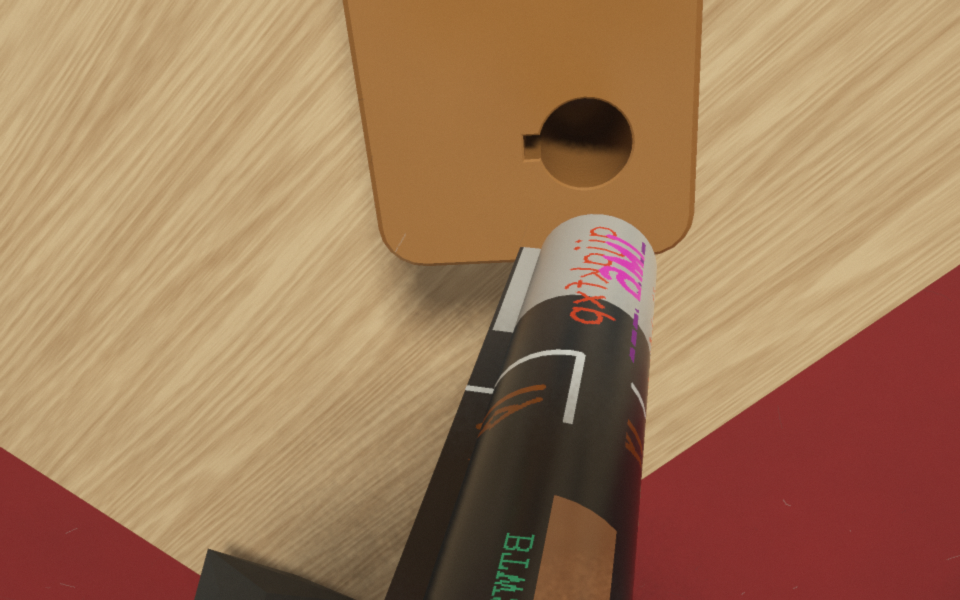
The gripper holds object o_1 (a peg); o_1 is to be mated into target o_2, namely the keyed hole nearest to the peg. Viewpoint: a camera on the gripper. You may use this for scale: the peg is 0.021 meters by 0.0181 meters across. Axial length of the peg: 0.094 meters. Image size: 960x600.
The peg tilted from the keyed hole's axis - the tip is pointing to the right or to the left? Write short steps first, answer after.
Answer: Tip at (596, 268)
50 mm back along its center line: (551, 491)
If it were straight, that would be at (621, 495)
The difference has a component of 69.4 px to the left
At about 9.78 px/mm, that's 69.4 / 9.78 = 7.1 mm
Its rear end leans asin(7.1 / 50) = 8° that way, so its tip points to the right
Final answer: Right
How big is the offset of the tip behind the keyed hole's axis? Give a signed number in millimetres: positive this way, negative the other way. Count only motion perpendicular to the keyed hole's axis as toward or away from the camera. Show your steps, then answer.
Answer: Tip at (596, 268), keyed hole at (585, 144)
Gap along the axis ≈ 44.1 mm
Pushed straight in, it lands at (585, 164)
Its miss has a component of 19.8 px away from the viewer
Scale that way ≈ 4.83 px/mm
Offset = 19.8 / 4.83 = 4.1 mm
Final answer: 4.1
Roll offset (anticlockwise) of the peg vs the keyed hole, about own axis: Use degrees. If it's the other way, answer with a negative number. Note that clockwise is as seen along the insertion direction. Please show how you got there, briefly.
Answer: Across its tip, its midline runs from (529, 261) to (666, 275)
Matched to the keyed hole, that would run from (529, 266) to (666, 269)
So it's rolled about 5° clockwise
Final answer: -5
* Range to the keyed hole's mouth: 17.0 cm
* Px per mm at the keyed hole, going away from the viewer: 4.9
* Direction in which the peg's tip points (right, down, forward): [0.21, -0.49, 0.84]
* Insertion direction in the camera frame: [0.07, -0.50, 0.87]
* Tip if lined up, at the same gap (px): (596, 244)
